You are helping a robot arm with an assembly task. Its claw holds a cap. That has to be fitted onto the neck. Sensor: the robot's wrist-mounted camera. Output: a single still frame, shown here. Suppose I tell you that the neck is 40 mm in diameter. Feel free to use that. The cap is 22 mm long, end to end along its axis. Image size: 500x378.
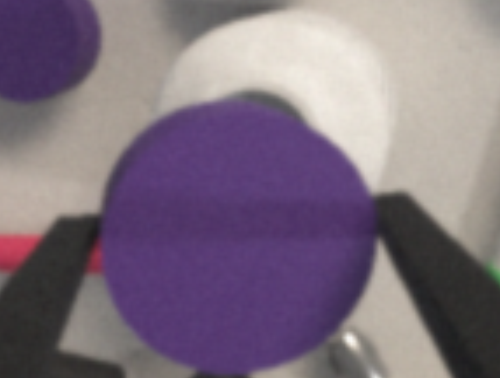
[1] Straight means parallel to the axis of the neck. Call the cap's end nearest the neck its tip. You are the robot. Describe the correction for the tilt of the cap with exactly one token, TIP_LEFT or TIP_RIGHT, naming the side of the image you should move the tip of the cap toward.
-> TIP_RIGHT
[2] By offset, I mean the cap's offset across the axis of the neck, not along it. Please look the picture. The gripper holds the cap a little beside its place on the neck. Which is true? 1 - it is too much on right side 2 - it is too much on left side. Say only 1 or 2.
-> 1
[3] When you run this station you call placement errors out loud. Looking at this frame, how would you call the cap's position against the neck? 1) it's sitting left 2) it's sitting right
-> 2
